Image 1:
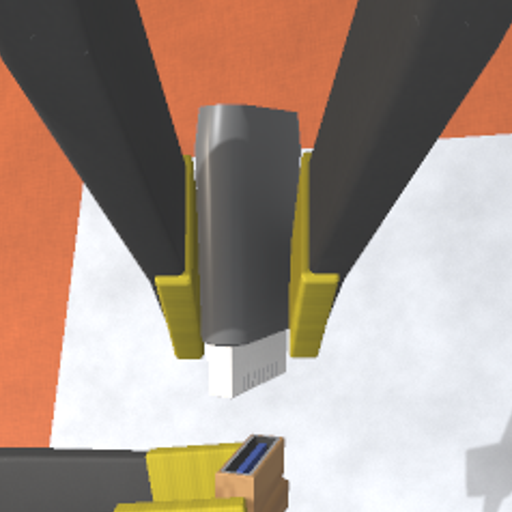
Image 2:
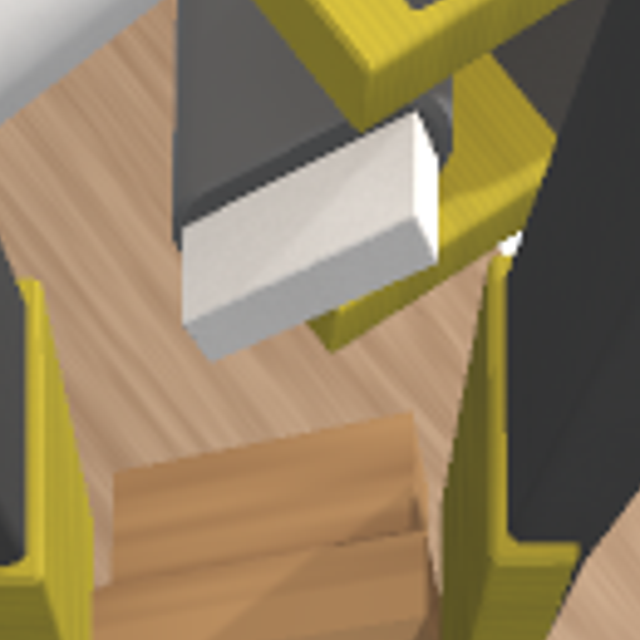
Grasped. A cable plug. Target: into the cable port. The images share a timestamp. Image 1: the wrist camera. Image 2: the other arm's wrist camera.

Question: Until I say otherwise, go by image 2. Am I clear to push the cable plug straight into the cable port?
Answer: No. Twist the cable plug 13.4° anticlockwise, as seen from its rear end. Shift the cable plug 3.4 mm to the left and 0.6 mm further from the camera. Then guide it straight in.
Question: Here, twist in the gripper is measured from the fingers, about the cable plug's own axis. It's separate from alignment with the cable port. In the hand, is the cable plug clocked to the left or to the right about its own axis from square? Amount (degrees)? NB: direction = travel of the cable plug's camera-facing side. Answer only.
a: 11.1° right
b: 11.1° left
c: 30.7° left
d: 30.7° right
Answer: c
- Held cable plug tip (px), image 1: (249, 383)
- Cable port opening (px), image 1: (252, 453)
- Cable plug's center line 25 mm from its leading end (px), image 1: (250, 269)
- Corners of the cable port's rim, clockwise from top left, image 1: (254, 435), (277, 438), (249, 474), (223, 471)
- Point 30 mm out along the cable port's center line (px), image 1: (253, 335)
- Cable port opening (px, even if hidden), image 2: (271, 474)
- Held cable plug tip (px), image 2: (306, 295)
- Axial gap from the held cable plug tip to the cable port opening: 19.4 mm
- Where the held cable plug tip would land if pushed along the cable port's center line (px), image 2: (304, 469)
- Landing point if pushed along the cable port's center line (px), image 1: (248, 458)
